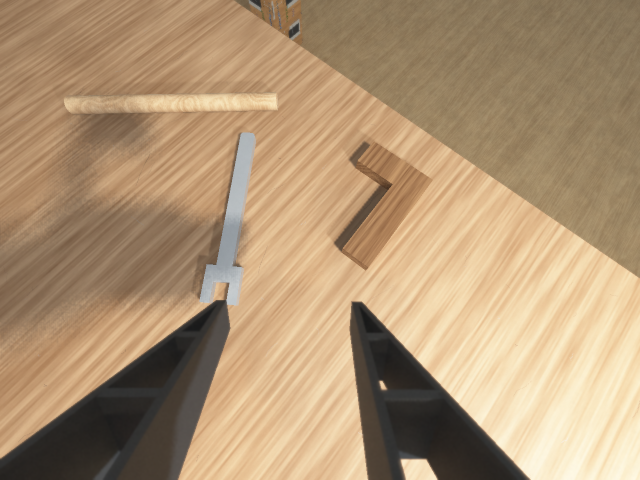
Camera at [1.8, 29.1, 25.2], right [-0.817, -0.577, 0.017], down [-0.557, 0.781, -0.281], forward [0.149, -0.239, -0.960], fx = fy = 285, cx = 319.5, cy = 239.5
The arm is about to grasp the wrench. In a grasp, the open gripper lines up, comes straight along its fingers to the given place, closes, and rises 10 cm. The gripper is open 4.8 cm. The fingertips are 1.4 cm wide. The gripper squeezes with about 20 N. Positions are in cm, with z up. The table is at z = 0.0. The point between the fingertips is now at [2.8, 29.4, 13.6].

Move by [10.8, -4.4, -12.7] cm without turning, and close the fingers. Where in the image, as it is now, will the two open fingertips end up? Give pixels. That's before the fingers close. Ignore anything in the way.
[209, 207] and [262, 208]

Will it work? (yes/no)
yes
